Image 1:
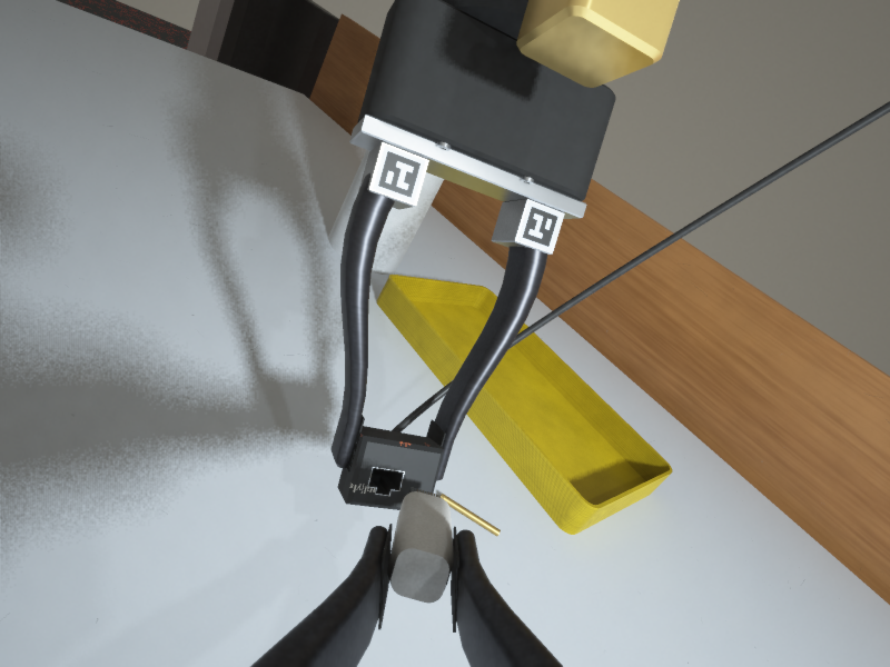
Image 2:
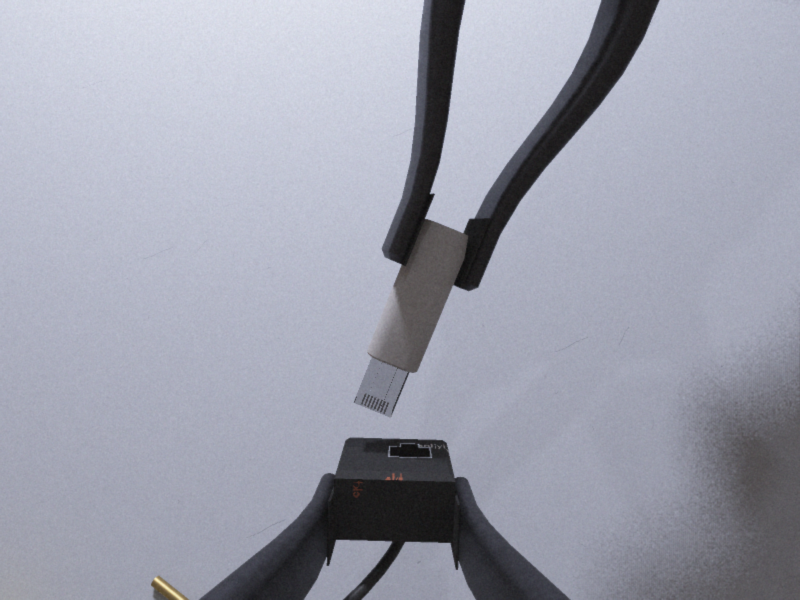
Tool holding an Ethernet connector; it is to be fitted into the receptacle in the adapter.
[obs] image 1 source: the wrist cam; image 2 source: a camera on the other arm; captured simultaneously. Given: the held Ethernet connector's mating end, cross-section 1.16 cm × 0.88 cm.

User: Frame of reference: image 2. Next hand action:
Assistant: Tilt the Ethernet connector's back end 21° to the left, pivoting on its tip. Move the Ethernet connector 11 mm to the right and 2 mm nearer to the camera. Then push it straight in.
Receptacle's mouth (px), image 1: (386, 479)
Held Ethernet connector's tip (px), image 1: (424, 500)
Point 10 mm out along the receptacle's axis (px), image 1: (393, 488)
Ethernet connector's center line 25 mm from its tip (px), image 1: (423, 527)
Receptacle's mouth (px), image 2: (409, 452)
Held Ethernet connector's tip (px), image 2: (373, 407)
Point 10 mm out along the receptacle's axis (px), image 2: (410, 419)
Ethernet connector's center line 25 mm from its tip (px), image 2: (404, 329)
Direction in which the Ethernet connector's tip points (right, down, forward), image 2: [-0.37, 0.92, 0.08]
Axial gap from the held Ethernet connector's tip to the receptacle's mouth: 13 mm
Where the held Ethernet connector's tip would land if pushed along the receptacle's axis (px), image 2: (372, 448)
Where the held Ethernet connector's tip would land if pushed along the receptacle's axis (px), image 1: (413, 487)
